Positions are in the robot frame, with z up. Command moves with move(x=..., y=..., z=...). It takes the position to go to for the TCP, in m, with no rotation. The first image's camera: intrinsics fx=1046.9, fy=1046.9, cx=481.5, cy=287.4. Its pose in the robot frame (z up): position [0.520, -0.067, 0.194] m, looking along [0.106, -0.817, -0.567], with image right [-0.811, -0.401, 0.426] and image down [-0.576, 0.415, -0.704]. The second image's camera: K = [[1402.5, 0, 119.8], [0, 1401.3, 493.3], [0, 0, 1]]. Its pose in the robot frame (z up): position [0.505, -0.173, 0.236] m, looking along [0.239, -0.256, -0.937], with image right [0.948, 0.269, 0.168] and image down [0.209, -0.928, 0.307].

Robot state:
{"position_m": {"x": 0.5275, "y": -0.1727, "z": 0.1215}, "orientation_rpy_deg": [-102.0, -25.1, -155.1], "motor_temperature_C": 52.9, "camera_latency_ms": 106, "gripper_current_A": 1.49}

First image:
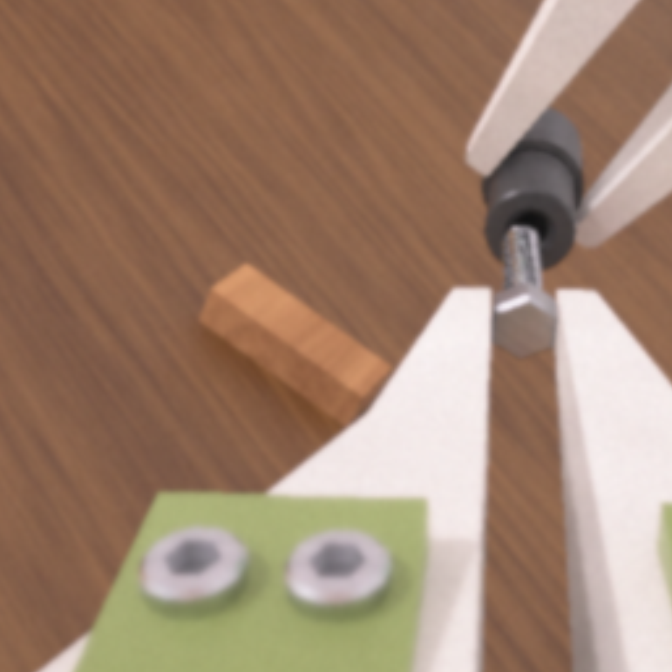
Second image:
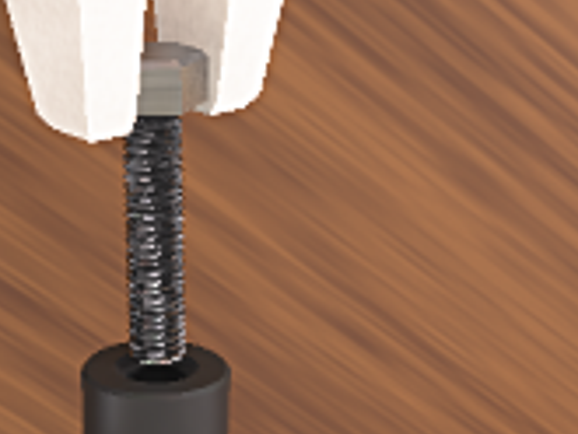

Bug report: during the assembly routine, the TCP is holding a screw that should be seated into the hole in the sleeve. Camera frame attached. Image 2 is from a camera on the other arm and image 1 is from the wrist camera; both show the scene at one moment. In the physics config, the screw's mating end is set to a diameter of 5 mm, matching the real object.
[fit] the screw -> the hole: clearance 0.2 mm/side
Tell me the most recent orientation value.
[-102.0, -25.1, -155.1]

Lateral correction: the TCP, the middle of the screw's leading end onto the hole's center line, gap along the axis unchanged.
move(x=0.5272, y=-0.1731, z=0.1233)
